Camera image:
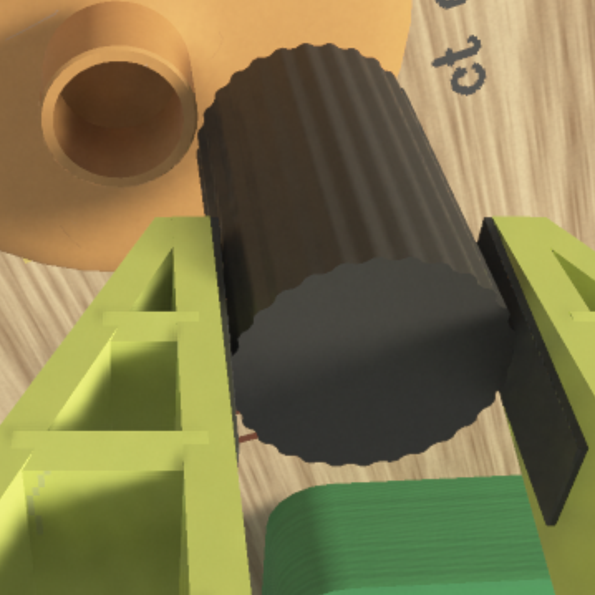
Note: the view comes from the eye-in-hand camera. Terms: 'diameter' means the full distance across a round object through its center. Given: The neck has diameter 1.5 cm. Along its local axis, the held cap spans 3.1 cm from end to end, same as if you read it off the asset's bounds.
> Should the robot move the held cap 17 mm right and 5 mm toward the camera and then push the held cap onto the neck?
No. That move goes the wrong way. Move the held cap 17 mm left and 5 mm toward the camera. Then guide it straight on.
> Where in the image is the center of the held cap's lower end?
[304, 143]
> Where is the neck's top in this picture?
[118, 121]
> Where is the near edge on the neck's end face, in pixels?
[101, 48]
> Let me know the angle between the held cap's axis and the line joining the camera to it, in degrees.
33
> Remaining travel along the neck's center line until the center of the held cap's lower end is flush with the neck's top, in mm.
1 mm
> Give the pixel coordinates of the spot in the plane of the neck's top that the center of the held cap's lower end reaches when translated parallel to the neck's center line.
[302, 137]
